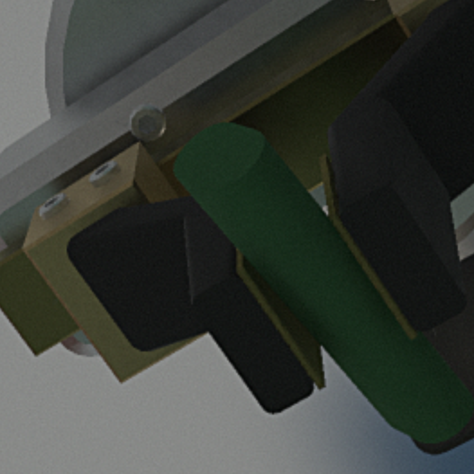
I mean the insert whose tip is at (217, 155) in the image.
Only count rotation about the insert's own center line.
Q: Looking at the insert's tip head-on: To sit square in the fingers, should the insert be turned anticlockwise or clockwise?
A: Clockwise
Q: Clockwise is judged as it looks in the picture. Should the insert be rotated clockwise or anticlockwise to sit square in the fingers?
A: Clockwise
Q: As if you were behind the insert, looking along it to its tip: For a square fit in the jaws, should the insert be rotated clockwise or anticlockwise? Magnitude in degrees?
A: Anticlockwise, 29.5°
